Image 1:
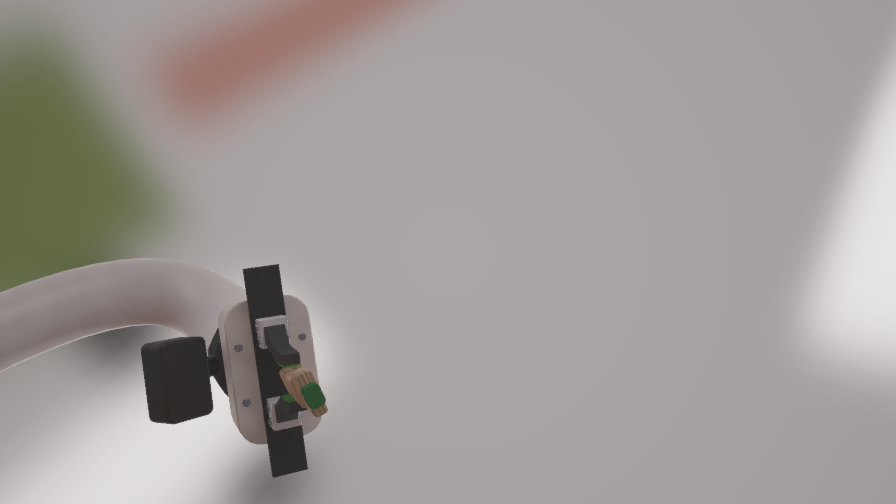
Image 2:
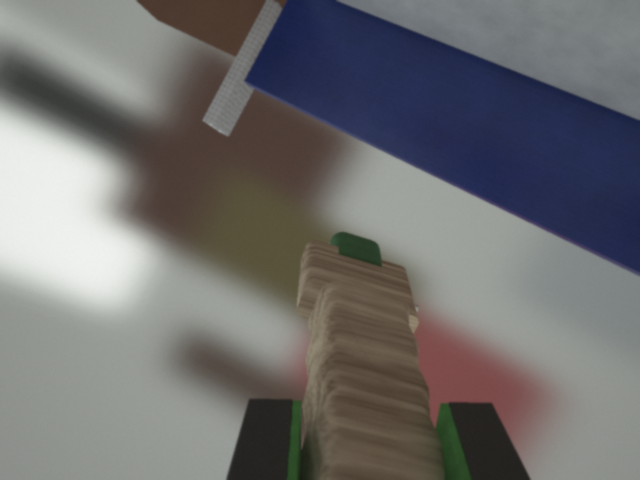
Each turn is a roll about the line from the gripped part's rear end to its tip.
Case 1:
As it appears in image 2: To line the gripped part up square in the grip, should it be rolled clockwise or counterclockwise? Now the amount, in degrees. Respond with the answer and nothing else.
Counterclockwise, 18 deg

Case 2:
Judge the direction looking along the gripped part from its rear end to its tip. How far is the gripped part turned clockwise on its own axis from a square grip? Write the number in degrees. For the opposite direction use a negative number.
18

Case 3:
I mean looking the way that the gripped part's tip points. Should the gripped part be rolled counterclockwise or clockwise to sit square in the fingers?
Counterclockwise

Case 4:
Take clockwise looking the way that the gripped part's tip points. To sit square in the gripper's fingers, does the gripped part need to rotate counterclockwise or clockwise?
Counterclockwise
